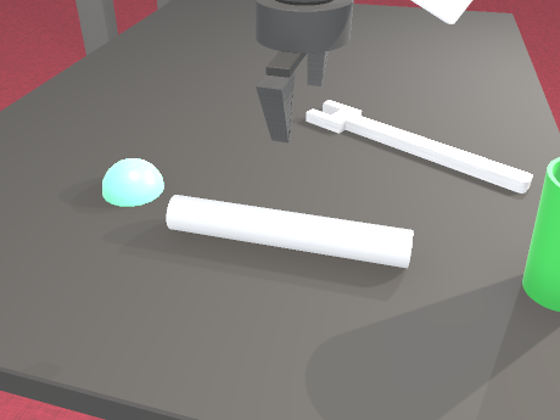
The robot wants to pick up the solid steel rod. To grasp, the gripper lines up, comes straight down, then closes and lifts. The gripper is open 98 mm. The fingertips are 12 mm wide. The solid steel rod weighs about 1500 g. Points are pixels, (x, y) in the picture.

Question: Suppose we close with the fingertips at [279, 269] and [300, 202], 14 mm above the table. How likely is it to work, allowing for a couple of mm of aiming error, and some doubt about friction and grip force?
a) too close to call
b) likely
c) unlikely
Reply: a
